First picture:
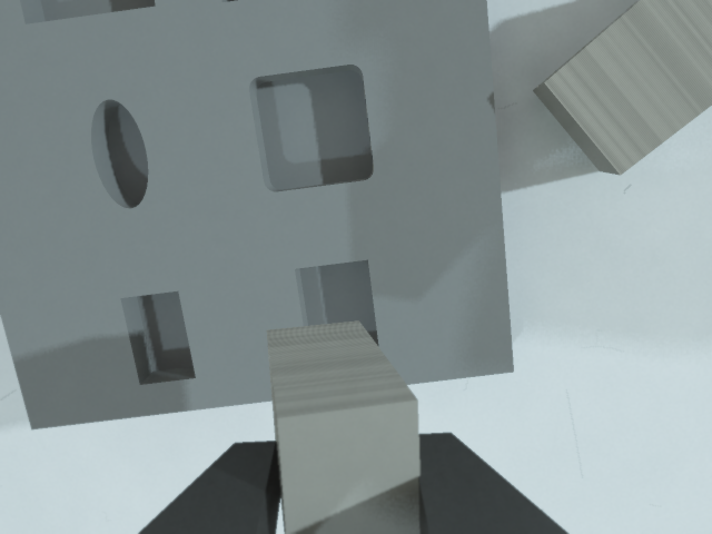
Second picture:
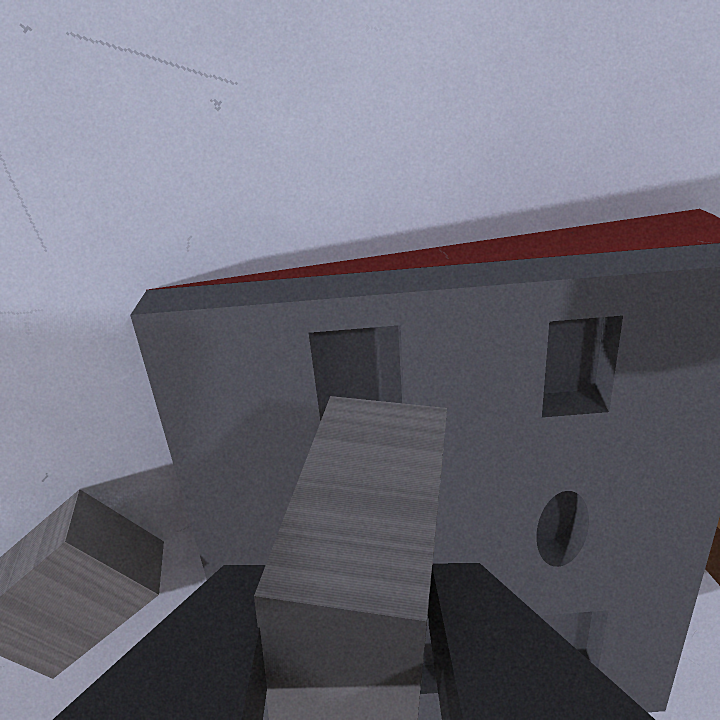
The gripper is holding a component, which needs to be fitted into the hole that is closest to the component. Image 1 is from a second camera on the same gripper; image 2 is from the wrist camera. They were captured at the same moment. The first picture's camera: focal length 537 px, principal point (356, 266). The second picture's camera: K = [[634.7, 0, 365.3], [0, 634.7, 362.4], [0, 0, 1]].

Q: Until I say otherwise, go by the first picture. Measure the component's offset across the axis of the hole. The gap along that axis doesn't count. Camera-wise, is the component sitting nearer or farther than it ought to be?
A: farther
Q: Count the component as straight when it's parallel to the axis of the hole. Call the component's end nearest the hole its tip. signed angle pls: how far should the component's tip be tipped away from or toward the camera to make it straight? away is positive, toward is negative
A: -3°
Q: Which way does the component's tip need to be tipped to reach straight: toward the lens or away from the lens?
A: Toward the lens, by 3°.
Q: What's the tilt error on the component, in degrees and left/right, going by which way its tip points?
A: 11° left
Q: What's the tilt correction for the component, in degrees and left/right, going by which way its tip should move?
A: 11° right
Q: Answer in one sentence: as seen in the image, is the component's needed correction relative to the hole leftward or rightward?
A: Its needed correction is rightward.
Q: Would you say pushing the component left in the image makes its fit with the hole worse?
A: Yes
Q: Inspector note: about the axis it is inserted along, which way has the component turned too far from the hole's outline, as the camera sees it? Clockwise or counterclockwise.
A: clockwise
